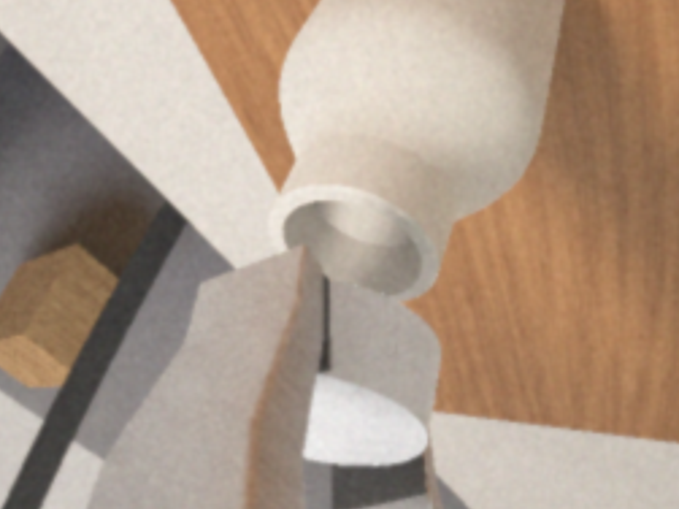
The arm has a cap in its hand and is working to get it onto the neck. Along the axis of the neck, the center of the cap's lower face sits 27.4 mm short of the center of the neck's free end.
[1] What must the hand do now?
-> Tilt the cap's rear end 7° left, pivoting on its leading end. Shift the cap 3.5 mm left and 5.5 mm farther from the camera. Then slide it straight on.
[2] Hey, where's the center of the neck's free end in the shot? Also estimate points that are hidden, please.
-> [350, 251]
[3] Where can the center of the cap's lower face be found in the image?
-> [333, 338]
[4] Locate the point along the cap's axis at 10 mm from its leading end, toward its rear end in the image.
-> [323, 380]
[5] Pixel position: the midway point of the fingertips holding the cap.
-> [330, 365]
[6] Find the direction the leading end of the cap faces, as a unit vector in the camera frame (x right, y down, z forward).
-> [0.21, -0.89, 0.40]
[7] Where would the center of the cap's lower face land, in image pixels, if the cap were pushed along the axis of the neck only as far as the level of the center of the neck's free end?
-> [369, 244]
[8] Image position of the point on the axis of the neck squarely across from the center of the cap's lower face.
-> [313, 344]
